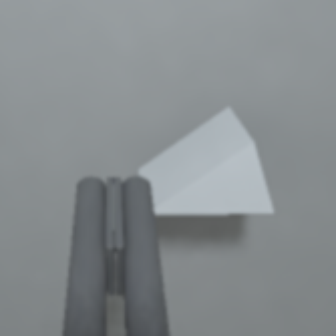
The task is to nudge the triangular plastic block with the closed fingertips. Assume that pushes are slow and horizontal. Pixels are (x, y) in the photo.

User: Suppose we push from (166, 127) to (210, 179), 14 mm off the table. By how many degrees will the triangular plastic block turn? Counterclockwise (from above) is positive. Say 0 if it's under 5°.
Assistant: 52
